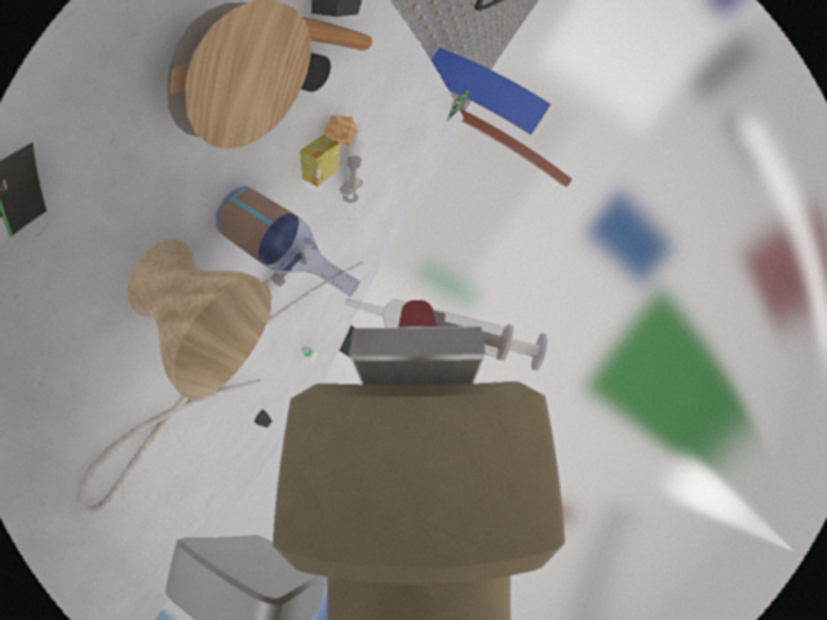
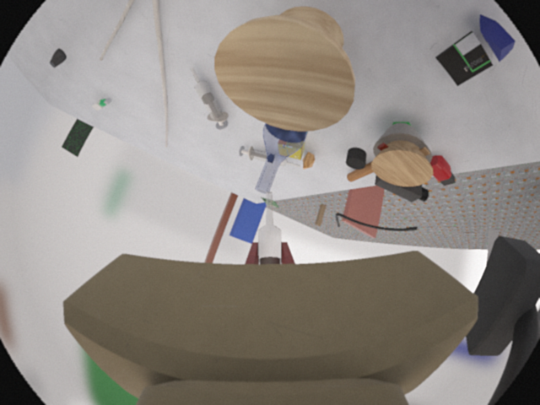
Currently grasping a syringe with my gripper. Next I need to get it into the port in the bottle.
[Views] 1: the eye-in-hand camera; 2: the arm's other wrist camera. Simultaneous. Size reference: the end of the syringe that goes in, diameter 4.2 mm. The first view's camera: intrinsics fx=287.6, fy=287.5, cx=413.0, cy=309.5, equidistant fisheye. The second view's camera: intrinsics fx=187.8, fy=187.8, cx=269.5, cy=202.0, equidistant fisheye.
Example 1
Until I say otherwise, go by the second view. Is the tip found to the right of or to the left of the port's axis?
right
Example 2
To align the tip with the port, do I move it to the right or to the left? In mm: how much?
4.4 mm left
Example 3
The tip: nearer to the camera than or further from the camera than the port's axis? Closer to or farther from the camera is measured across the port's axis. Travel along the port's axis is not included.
nearer
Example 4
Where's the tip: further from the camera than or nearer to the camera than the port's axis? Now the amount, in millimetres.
11.9 mm nearer
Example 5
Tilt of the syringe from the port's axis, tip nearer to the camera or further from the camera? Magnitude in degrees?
6 degrees nearer
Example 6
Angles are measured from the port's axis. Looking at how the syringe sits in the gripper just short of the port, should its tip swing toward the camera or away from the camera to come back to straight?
Its tip should swing 6° away from the camera.
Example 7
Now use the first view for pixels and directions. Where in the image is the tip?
(346, 301)
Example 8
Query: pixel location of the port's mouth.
(354, 288)
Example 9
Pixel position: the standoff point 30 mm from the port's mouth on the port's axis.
(407, 322)
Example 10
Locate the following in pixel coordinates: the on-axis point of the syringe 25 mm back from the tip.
(399, 315)
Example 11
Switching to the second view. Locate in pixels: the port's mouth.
(261, 191)
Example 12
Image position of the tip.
(269, 192)
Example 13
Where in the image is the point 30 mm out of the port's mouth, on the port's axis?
(244, 236)
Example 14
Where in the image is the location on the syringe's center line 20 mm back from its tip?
(269, 228)
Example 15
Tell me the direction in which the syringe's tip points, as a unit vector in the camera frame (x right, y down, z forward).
[-0.01, -1.00, 0.10]
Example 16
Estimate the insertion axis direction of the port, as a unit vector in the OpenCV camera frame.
[0.34, -0.92, 0.22]
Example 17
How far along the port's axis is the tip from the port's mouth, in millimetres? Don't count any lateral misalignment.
2.2 mm
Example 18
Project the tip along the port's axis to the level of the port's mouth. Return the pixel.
(270, 188)
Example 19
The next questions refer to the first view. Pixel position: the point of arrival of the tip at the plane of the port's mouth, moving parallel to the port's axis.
(342, 299)
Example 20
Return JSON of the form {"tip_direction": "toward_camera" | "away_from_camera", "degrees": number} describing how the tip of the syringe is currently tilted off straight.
{"tip_direction": "away_from_camera", "degrees": 14}
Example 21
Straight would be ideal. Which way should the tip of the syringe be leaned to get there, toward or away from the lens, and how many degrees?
Toward the lens, 14°
